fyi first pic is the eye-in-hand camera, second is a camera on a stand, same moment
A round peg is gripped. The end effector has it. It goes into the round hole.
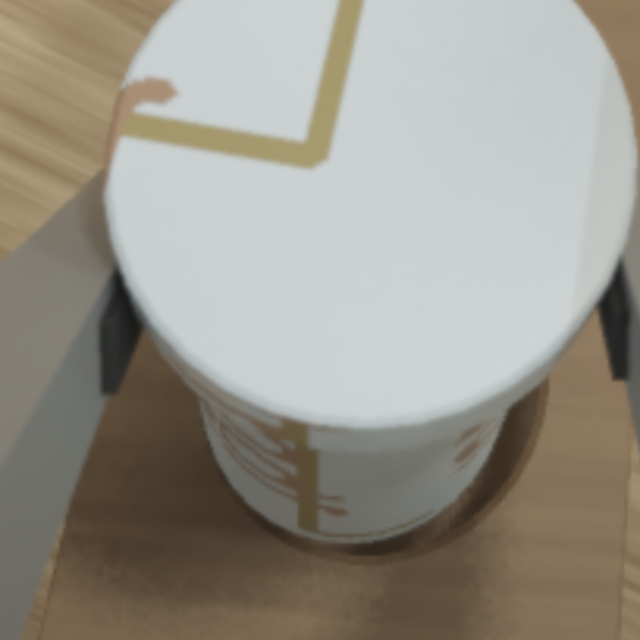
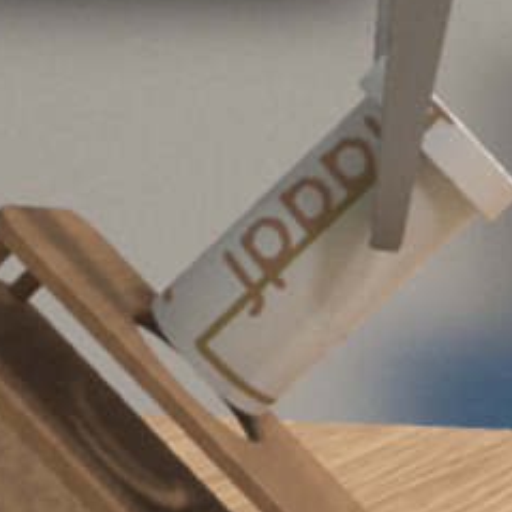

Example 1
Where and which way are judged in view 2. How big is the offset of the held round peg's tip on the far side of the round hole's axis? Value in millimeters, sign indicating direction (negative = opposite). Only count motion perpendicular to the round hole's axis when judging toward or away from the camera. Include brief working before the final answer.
View 2: tip at (208, 356), round hole at (199, 374)
View 1: tip at (356, 377), round hole at (376, 373)
Let g be the gap along the axis, d the offset away from view 2's camera, and s the offset downward in view 2
s ≈ -1.3 mm
In view 2 it looks 3.7 mm out along the axis: 0.98 g + 0.2 d = 3.7
In view 1 it looks -2.0 mm across the axis (right is positive): -0.98 d + 0.22 s = -2.0
Solving: g = 3.4 mm, d = 1.7 mm
Answer: 1.7

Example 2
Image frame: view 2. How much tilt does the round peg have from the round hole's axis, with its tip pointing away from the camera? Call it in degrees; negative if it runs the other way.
3

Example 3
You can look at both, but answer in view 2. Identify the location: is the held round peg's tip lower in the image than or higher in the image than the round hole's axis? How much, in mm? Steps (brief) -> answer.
Tip at (208, 356), round hole at (199, 374)
Gap along the axis ≈ 3.4 mm
Pushed straight in, it lands at (196, 368)
Its miss has a component of 6.5 px up in the image
Scale that way ≈ 5.11 px/mm
Offset = 6.5 / 5.11 = 1.3 mm
Answer: 1.3 mm higher

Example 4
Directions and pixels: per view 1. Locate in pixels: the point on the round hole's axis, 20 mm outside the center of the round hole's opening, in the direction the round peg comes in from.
(370, 322)

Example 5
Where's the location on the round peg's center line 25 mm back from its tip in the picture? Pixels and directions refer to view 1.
(362, 309)

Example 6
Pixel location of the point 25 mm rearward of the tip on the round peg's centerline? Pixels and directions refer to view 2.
(300, 269)

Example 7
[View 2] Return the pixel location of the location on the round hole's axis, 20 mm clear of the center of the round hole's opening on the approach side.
(273, 303)

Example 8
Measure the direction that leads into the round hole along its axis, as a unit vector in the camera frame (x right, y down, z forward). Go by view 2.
[-0.72, 0.70, 0.01]

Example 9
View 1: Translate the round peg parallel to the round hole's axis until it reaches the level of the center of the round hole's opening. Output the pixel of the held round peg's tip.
(357, 385)
